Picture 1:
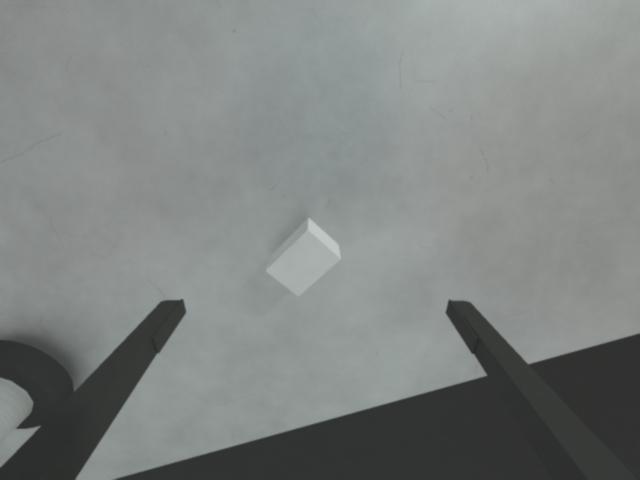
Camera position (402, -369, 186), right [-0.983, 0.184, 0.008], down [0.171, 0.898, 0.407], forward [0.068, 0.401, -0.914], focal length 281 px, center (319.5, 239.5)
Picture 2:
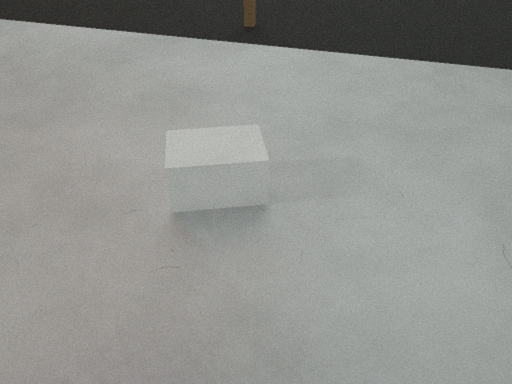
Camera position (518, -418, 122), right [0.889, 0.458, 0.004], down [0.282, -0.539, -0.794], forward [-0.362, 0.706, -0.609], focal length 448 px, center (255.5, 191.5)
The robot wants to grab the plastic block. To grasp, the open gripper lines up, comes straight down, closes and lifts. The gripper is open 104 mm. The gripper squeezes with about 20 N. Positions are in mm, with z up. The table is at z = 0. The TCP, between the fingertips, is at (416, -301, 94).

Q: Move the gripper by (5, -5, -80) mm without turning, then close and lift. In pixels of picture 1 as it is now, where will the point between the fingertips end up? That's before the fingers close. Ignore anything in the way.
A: (308, 225)

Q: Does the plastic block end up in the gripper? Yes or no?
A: No

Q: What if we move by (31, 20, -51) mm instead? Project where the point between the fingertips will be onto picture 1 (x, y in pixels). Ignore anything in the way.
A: (272, 287)

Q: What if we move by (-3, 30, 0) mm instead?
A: (336, 359)
